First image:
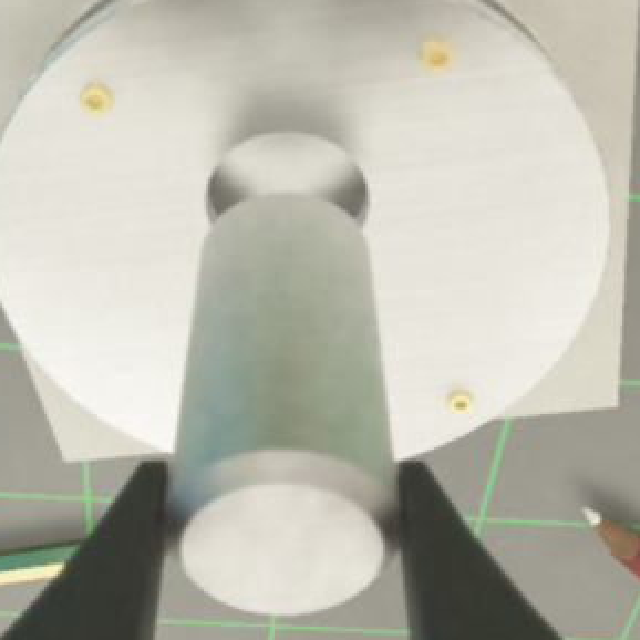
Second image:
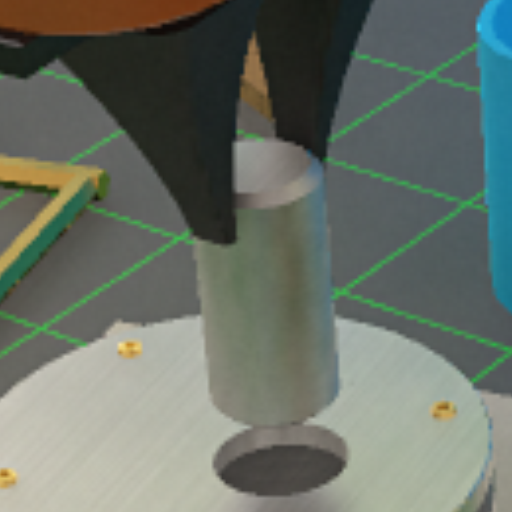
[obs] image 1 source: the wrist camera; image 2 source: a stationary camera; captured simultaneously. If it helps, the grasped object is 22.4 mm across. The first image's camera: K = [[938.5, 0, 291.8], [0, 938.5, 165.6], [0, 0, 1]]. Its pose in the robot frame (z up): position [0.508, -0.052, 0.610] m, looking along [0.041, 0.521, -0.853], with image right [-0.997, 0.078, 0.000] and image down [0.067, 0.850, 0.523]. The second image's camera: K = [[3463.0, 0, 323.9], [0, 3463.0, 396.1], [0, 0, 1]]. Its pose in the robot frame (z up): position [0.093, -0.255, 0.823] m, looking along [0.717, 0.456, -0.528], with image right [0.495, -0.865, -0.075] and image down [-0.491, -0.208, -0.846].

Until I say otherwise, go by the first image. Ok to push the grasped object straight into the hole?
Yes. It's lined up and straight, so push it straight in.
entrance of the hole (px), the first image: (287, 204)
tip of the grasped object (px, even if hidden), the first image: (285, 254)
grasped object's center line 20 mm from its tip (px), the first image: (284, 358)
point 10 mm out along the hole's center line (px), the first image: (286, 245)
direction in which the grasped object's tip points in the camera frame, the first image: [0.00, -0.52, 0.86]
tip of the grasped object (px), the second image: (275, 399)
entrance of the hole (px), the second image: (280, 458)
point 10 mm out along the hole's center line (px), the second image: (276, 409)
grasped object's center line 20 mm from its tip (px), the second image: (266, 299)
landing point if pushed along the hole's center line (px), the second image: (281, 458)
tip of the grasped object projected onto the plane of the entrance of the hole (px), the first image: (285, 204)
